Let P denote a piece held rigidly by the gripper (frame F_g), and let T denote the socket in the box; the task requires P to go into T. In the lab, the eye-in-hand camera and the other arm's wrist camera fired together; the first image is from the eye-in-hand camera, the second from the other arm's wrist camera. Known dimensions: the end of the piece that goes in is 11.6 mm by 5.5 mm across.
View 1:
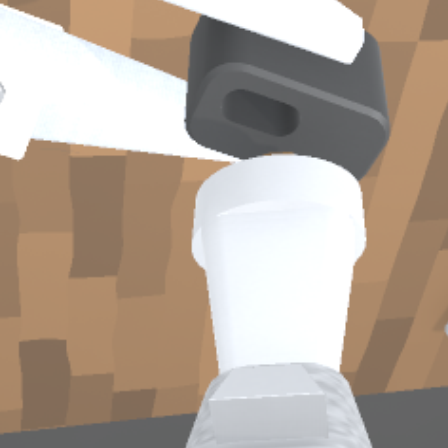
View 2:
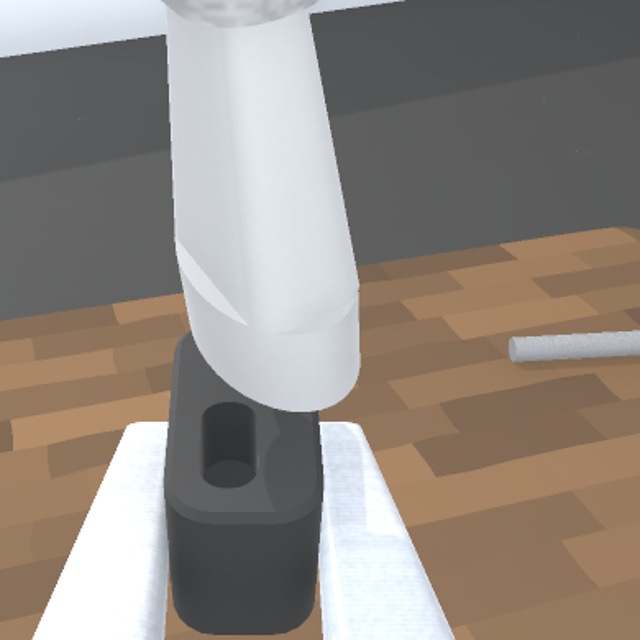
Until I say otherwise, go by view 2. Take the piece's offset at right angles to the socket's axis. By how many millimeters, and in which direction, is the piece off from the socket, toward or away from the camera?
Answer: 6 mm away from the camera

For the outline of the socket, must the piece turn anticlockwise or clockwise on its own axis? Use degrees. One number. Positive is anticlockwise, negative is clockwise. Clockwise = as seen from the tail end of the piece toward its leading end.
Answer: -28.8

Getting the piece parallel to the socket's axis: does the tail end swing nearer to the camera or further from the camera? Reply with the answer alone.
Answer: Further

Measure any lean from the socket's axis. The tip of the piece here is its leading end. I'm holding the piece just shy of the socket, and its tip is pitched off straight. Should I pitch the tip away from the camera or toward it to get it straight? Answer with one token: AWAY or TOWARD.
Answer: TOWARD

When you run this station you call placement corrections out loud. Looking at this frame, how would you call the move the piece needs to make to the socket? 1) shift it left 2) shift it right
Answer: 1

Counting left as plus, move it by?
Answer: 6 mm

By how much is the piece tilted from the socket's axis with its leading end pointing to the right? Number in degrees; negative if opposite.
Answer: 5.6

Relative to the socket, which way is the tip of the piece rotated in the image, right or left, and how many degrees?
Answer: Right, 5.6 degrees

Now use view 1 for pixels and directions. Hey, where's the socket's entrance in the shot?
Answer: (260, 113)

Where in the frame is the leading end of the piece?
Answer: (278, 159)

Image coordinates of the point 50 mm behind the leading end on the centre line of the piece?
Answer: (278, 386)

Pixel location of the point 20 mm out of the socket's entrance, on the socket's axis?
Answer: (261, 200)

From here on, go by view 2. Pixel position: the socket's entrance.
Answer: (228, 443)

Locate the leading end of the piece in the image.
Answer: (278, 394)

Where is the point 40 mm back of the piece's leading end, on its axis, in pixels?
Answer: (245, 106)

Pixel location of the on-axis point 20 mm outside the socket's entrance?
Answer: (226, 312)

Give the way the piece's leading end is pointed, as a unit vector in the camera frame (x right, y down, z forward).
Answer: [0.10, 0.76, 0.65]

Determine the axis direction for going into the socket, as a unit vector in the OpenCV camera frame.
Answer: [0.00, 0.80, 0.61]

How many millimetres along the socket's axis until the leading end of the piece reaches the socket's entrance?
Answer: 2 mm

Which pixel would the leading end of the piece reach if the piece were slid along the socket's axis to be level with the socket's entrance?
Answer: (278, 407)

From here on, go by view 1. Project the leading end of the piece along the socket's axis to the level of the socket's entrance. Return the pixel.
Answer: (278, 150)

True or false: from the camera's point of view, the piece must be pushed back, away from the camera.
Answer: False
